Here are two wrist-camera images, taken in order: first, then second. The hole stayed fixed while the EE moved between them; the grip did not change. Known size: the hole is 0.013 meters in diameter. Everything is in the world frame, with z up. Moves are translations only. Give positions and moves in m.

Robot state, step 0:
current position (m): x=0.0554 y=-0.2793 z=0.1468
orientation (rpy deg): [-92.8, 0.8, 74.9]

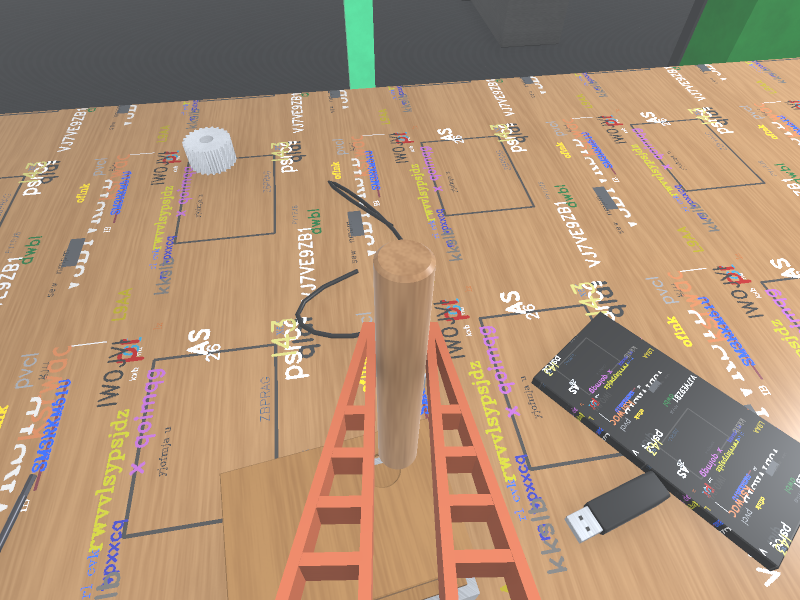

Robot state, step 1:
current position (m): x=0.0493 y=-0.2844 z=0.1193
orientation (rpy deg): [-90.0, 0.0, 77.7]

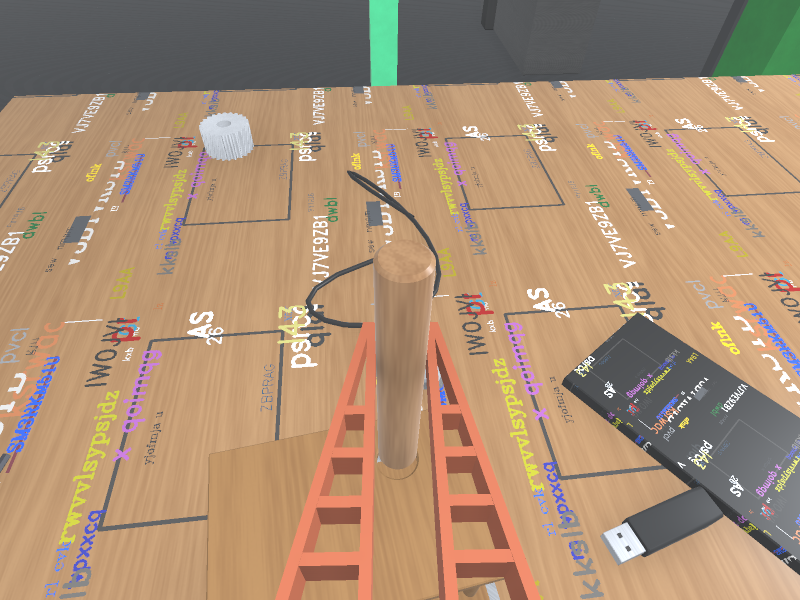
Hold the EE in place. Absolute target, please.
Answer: x=0.0493 y=-0.2844 z=0.1193
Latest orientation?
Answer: [-90.0, 0.0, 77.7]
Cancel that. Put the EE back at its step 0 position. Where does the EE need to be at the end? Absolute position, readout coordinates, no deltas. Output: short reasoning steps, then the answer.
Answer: Now at x=0.0493 y=-0.2844 z=0.1193
Move by x=0.0061 y=0.0051 z=0.0275
x: 0.0493 + 0.0061 = 0.0554
y: -0.2844 + 0.0051 = -0.2793
z: 0.1193 + 0.0275 = 0.1468
Final answer: x=0.0554 y=-0.2793 z=0.1468
